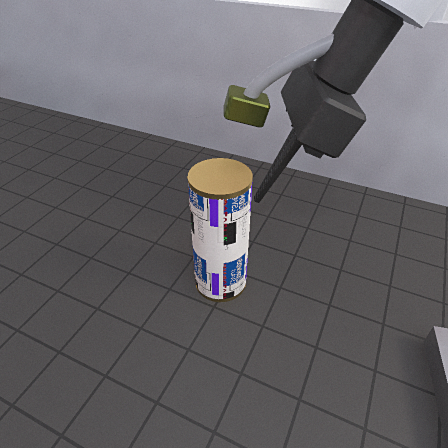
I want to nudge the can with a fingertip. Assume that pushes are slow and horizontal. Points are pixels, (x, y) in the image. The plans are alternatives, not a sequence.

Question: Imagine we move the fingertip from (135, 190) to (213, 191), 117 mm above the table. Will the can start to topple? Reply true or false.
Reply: true

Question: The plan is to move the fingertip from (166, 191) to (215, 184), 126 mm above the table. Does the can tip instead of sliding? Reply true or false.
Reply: true
